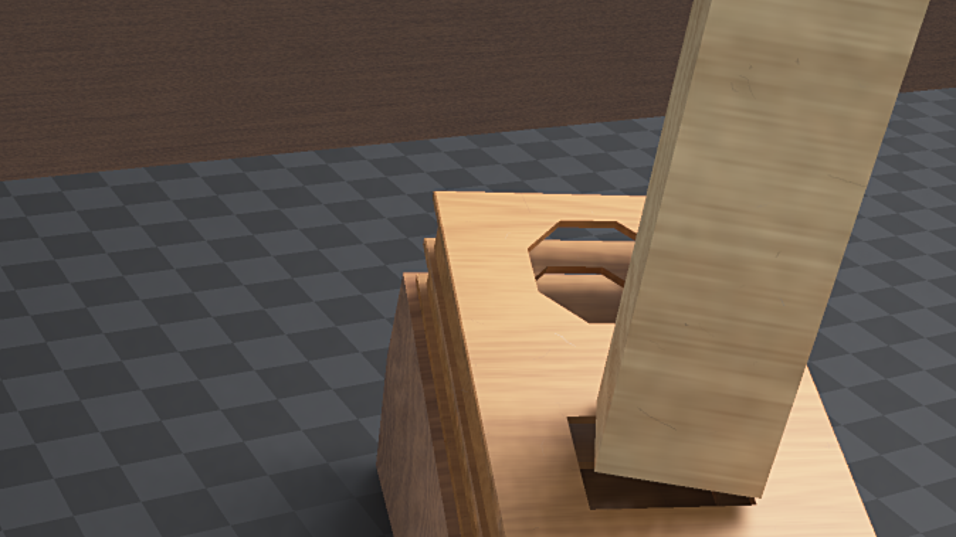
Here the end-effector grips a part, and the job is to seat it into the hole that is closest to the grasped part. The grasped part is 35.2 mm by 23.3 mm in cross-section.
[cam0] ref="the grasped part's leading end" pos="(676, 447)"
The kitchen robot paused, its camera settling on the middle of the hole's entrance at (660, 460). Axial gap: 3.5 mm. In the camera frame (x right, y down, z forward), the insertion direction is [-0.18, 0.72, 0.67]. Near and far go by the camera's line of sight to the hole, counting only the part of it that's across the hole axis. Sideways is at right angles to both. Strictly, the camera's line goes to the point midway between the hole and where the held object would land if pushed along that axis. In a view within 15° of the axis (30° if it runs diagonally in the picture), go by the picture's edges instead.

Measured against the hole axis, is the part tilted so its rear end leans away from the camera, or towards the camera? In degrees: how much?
away, 7 deg
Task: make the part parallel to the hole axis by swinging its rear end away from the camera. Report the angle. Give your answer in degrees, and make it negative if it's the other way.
-7
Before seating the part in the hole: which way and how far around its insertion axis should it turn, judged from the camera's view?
counterclockwise 15°
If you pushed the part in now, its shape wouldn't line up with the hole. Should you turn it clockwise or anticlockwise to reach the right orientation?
Turn it anticlockwise.
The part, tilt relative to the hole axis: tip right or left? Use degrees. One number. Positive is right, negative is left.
4
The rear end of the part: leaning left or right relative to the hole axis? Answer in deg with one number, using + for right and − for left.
-4
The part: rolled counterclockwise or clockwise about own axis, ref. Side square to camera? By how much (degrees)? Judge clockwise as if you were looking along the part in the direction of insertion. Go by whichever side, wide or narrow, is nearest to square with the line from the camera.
counterclockwise, 12 deg
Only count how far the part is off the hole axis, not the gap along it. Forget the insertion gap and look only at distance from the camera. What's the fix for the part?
Move it toward the camera.
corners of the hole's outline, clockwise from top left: (566, 416), (725, 414), (757, 505), (589, 509)
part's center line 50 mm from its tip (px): (731, 259)
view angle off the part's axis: 50 deg
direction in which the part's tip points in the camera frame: [-0.15, 0.81, 0.57]
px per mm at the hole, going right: 4.7
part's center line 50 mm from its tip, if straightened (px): (743, 282)
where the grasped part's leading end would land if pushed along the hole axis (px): (672, 458)
